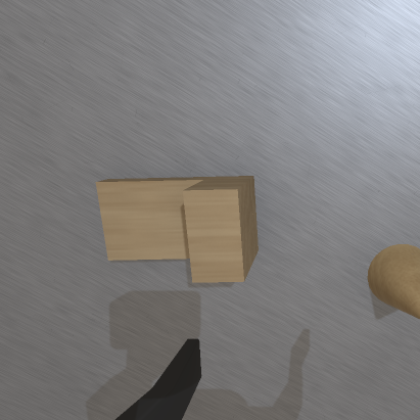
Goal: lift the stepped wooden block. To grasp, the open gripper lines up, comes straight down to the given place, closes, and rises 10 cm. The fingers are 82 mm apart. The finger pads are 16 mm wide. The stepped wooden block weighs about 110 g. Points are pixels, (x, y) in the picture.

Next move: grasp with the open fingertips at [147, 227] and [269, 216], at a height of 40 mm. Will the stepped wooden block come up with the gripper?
Yes
